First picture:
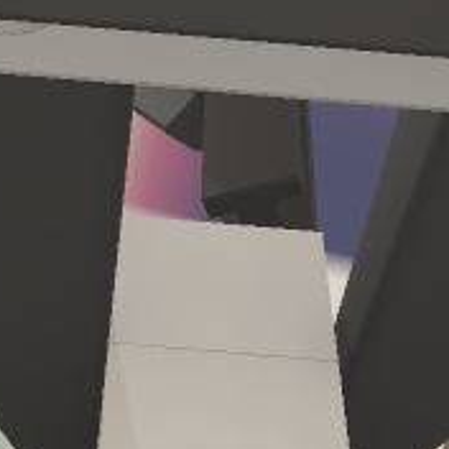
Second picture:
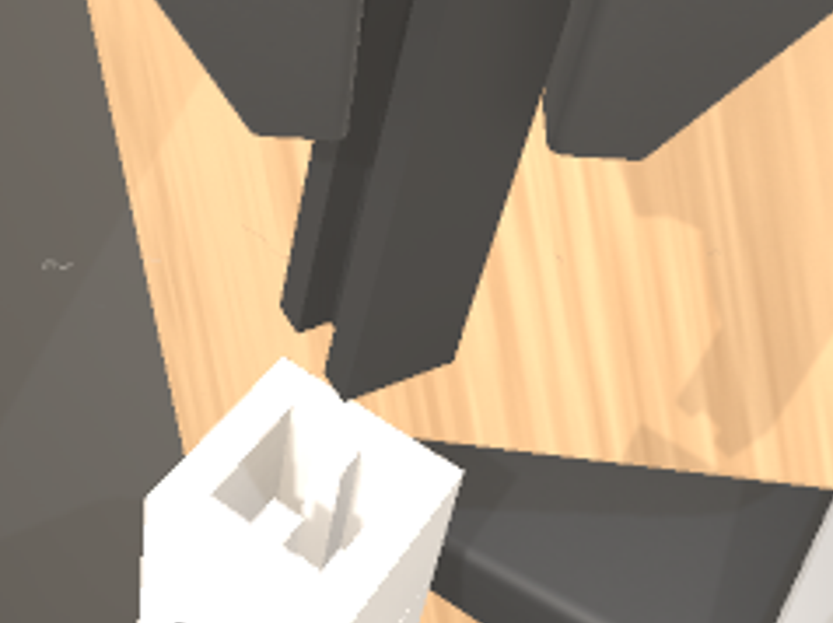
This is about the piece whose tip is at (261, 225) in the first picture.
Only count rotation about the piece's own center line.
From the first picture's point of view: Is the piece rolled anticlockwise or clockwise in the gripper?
clockwise

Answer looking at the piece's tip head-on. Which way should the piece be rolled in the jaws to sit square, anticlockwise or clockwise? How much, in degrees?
31.0° anticlockwise

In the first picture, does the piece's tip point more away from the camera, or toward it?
toward

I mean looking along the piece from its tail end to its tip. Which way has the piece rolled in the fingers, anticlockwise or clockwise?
anticlockwise

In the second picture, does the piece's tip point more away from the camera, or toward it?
away

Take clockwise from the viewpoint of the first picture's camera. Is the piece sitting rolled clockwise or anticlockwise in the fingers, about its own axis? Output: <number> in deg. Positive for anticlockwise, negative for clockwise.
-31.0
